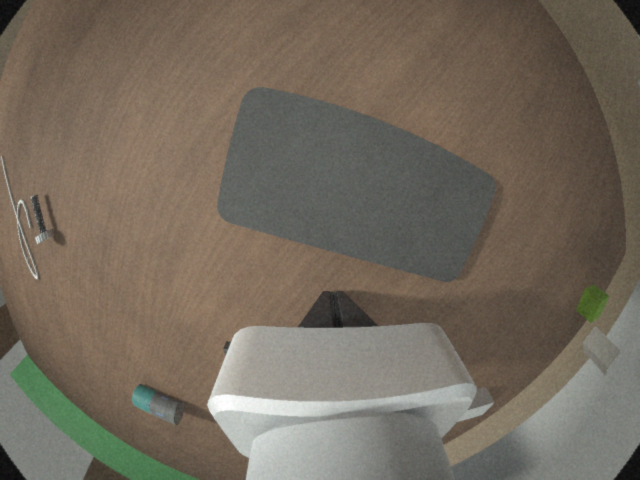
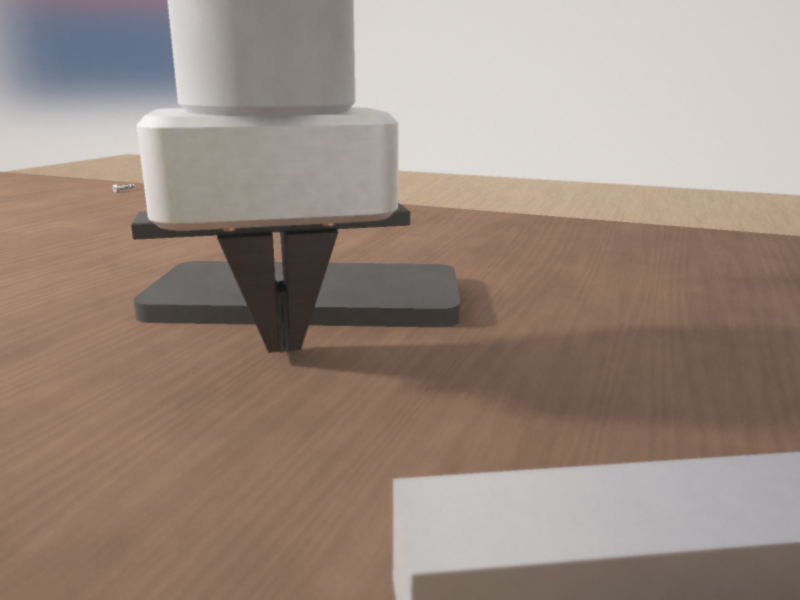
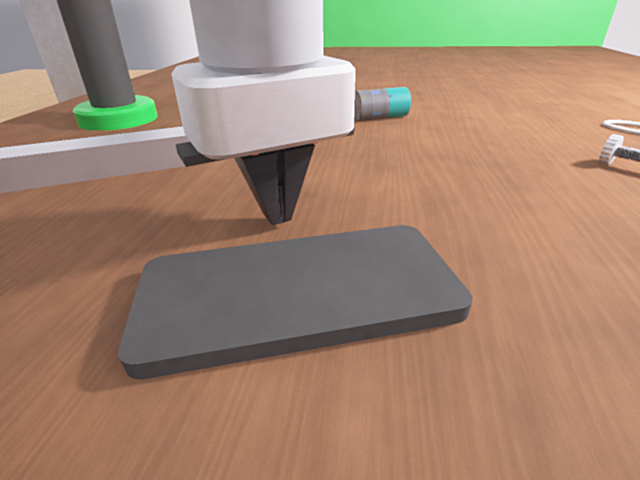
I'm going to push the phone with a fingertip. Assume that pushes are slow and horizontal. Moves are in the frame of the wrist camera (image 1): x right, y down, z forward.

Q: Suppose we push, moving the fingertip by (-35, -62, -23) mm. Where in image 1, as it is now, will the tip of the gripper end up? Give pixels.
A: (268, 194)

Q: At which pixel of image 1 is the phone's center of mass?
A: (369, 191)

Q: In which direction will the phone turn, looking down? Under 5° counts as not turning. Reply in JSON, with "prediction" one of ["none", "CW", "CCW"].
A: {"prediction": "CW"}

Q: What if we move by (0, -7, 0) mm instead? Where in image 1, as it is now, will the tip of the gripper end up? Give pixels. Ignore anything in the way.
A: (332, 290)

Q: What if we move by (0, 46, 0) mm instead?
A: (331, 364)
